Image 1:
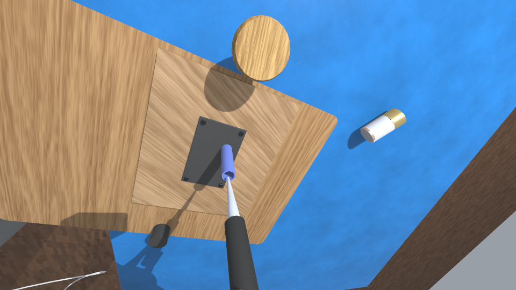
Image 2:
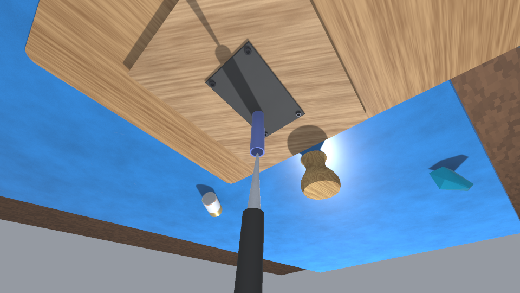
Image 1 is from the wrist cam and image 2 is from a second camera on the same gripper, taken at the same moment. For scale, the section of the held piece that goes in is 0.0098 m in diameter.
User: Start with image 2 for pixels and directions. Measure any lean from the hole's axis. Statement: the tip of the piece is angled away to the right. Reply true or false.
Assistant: true
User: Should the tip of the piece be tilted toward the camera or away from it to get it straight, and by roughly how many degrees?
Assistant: Away from the camera, 2°
